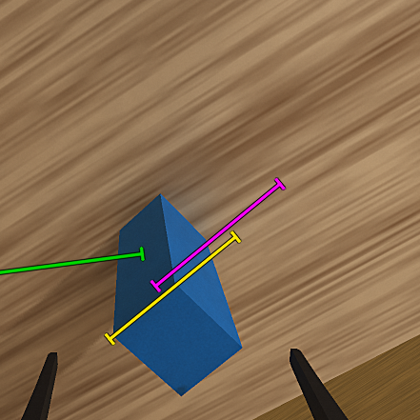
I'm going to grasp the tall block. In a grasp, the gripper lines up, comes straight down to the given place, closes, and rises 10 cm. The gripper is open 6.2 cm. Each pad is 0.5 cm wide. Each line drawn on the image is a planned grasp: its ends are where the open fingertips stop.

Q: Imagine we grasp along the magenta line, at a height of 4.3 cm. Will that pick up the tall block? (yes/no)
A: no
